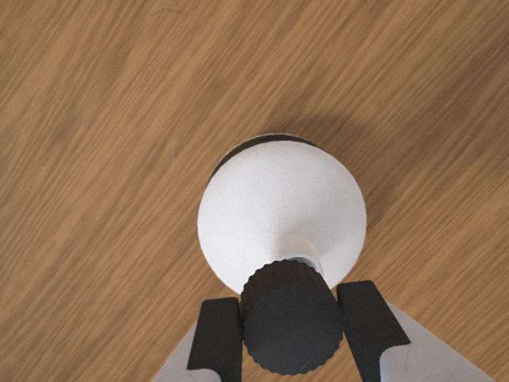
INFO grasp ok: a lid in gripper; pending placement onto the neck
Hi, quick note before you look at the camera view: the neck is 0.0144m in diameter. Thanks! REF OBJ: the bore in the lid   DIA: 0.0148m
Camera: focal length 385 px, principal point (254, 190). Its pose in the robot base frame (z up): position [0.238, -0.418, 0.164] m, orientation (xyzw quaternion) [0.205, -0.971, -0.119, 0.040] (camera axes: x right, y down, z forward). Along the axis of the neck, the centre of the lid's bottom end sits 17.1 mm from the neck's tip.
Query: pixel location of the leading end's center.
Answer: (284, 301)
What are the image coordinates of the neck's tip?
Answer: (297, 277)
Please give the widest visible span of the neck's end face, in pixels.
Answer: 53 px
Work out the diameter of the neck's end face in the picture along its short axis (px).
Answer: 48 px
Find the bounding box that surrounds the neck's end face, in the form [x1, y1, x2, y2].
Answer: [270, 252, 323, 301]
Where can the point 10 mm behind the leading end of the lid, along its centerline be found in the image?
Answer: (293, 327)
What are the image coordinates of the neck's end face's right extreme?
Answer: (323, 271)
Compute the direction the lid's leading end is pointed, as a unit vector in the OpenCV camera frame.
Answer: [-0.09, -0.24, 0.97]
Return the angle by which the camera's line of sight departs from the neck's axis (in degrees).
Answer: 28°
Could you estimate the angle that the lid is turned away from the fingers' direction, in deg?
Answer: 5°
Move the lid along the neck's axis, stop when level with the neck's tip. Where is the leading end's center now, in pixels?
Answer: (277, 267)
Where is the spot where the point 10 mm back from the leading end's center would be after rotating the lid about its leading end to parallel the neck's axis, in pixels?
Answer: (289, 327)
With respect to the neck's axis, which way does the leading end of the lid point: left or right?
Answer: left
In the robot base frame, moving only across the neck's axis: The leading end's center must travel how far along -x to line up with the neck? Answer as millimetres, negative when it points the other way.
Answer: 6.0
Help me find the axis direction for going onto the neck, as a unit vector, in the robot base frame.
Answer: [0.00, 0.00, -1.00]
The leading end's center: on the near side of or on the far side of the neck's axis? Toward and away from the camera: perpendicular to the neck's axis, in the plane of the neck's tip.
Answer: near side
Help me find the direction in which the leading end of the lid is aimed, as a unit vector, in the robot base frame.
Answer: [0.06, 0.03, -1.00]
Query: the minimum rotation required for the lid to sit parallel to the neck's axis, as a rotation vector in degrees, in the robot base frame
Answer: [-2, 3, 0]
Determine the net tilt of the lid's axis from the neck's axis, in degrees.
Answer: 4°
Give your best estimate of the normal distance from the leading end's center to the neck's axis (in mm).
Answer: 6.0 mm
